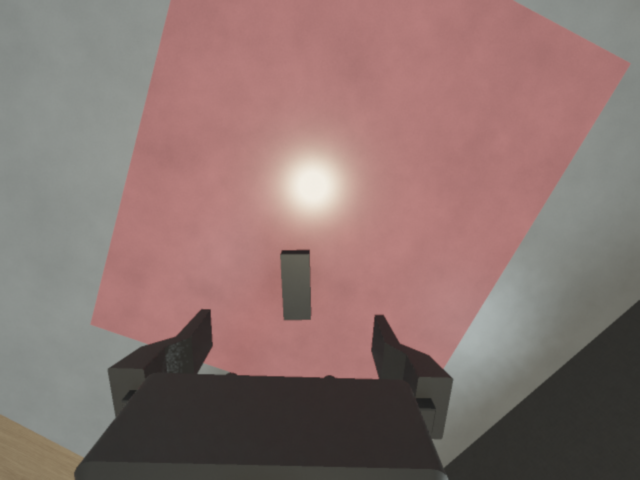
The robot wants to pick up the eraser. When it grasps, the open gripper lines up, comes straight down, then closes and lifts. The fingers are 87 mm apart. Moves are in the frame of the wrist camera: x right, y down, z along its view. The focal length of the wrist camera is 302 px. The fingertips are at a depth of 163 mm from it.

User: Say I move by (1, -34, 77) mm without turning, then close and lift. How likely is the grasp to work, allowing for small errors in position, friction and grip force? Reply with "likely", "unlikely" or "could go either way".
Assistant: likely
